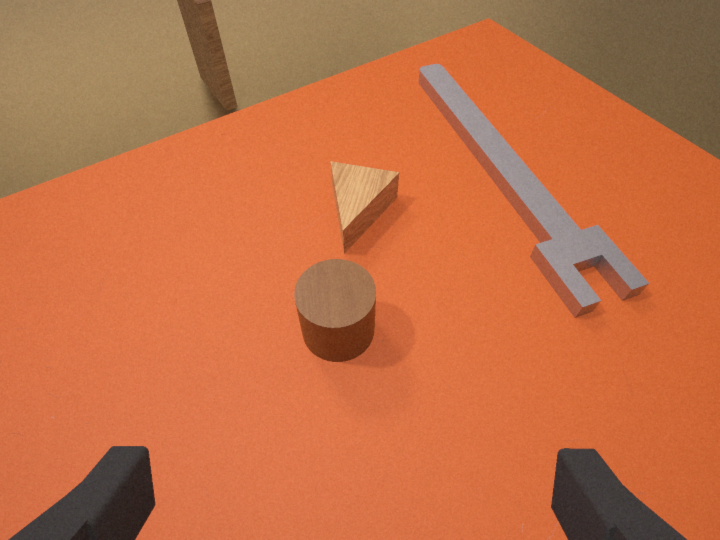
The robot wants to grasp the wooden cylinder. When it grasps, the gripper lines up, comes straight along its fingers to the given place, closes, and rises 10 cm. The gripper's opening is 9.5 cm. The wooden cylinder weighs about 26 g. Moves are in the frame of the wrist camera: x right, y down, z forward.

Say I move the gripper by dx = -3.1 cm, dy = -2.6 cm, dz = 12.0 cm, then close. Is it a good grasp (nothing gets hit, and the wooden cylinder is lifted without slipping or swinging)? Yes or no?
Yes

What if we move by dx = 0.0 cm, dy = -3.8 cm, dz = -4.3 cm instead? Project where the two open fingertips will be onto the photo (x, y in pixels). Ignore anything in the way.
(25, 346) and (673, 348)
